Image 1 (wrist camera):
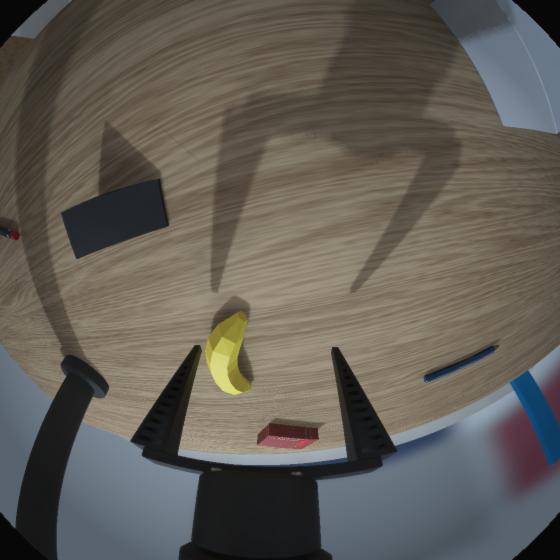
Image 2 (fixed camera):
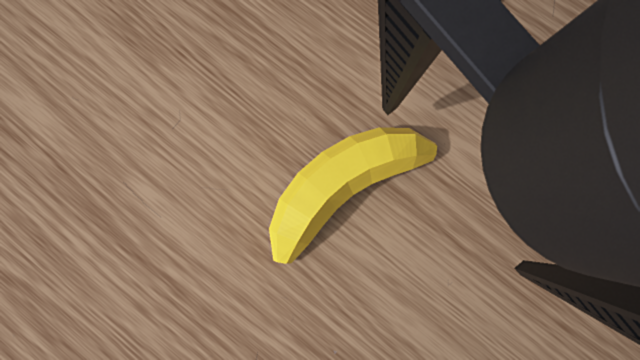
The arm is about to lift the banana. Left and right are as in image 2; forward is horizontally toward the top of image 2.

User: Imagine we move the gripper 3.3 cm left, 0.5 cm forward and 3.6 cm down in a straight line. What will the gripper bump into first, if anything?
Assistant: The table
